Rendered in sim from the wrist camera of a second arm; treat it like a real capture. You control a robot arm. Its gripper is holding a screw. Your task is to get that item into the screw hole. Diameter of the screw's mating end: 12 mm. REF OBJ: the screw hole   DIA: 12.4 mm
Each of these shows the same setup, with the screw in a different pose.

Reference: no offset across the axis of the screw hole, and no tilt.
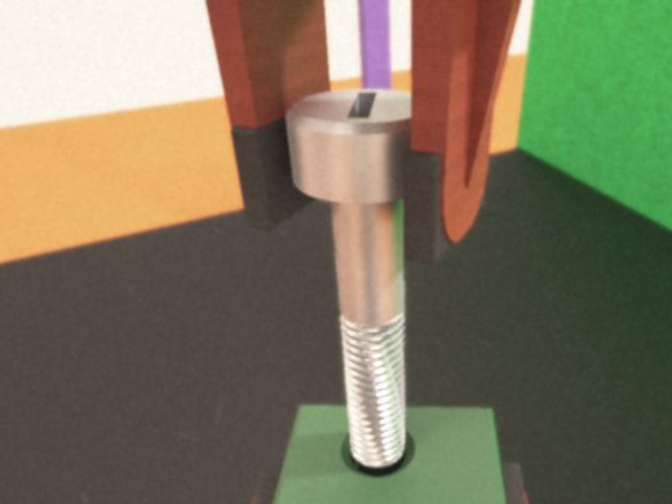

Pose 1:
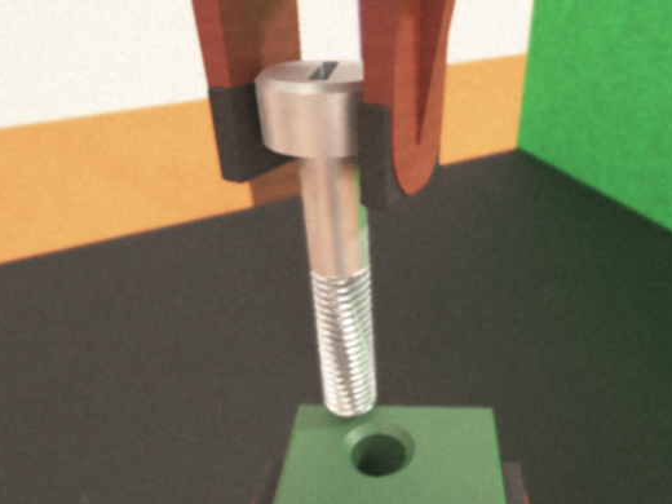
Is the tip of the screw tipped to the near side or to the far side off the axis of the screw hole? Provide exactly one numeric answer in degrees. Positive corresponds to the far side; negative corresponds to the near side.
0
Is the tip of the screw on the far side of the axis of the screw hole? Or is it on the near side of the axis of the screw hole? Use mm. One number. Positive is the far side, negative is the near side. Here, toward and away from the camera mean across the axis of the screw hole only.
13.3
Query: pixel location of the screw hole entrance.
(378, 448)
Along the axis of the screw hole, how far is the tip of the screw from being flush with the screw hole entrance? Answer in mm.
2.5 mm

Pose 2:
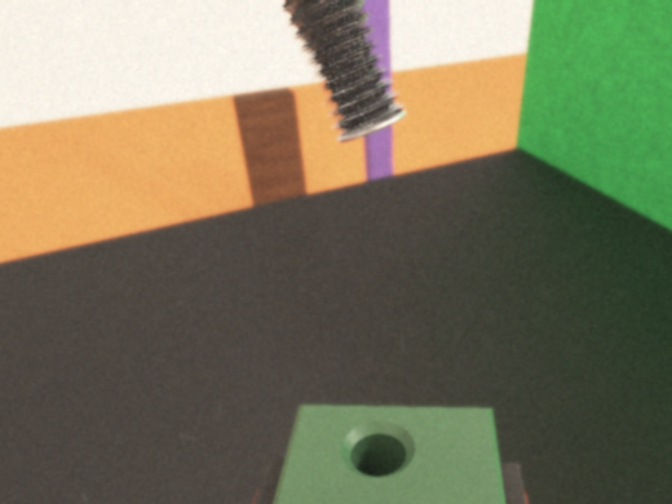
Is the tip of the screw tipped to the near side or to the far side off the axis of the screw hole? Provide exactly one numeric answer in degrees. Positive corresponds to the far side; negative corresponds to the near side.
-10
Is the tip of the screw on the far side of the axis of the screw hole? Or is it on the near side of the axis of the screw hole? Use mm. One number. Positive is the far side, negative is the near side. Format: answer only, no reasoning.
3.2
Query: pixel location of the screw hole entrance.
(378, 448)
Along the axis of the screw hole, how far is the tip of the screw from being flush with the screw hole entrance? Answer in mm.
68.6 mm

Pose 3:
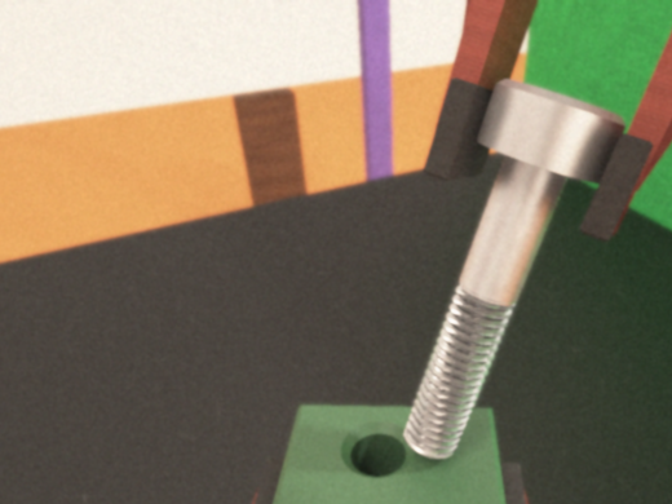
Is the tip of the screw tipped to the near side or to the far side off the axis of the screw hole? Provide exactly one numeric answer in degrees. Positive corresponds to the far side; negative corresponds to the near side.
-10
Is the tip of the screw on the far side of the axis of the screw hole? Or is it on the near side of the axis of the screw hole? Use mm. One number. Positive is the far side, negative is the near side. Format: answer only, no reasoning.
-0.9
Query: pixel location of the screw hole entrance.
(378, 448)
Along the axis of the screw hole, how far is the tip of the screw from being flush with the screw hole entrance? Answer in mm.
2.7 mm

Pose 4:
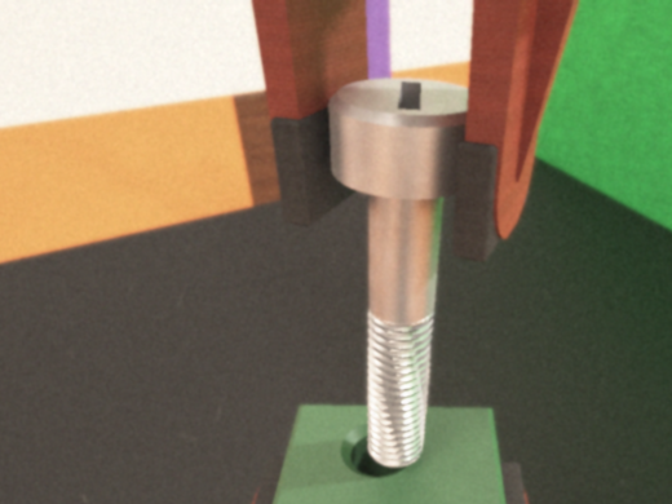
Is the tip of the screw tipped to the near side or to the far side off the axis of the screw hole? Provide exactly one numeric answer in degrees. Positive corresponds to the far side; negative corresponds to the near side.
1
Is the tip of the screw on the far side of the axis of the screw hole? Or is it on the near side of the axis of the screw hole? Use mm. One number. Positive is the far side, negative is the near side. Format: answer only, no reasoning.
-2.0
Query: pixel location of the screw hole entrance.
(378, 448)
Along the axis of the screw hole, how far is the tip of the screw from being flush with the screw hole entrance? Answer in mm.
2.3 mm

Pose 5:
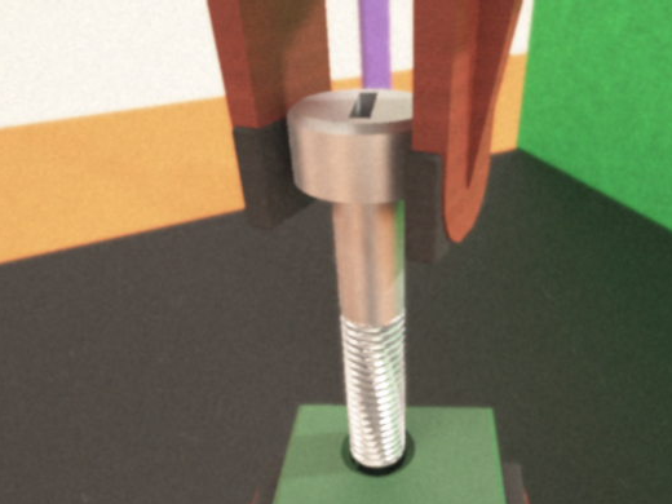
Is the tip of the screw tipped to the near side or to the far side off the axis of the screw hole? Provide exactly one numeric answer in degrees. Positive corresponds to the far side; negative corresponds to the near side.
0
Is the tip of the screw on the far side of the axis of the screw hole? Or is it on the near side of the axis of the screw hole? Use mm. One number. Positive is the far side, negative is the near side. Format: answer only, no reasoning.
0.0
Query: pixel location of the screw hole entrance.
(378, 448)
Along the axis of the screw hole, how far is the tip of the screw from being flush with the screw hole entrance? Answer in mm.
0.2 mm

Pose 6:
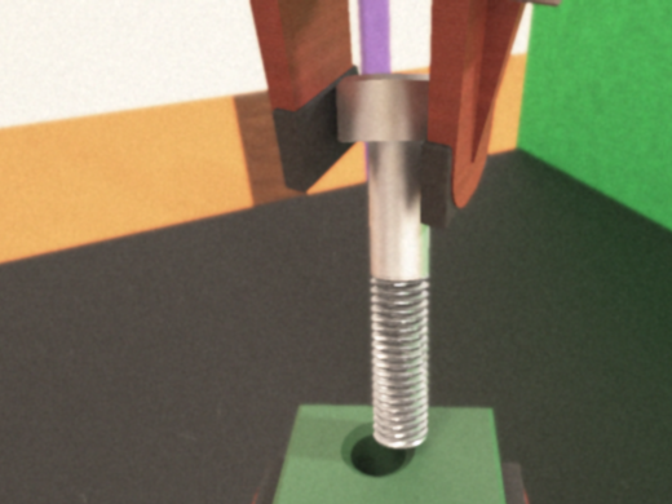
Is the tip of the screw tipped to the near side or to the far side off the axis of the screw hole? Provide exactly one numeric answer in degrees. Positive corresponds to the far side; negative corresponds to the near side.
-17
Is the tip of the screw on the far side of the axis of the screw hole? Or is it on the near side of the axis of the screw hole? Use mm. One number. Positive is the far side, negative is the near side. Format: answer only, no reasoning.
1.3
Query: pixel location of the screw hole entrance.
(378, 448)
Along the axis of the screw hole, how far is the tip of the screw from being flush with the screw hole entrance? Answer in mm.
2.3 mm

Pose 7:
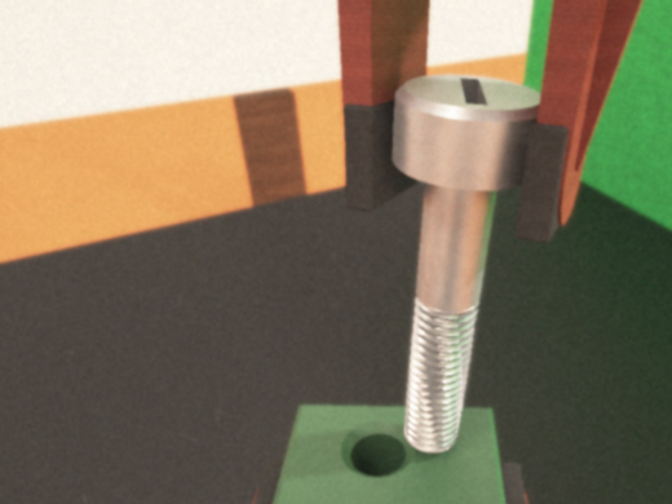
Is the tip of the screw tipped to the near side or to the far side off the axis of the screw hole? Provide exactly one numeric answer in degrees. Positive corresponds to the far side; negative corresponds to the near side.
1
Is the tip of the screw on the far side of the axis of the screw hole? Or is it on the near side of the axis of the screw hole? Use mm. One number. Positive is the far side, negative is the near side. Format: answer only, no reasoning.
2.2
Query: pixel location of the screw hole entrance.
(378, 448)
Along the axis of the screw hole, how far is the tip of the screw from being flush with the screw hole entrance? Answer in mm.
2.1 mm
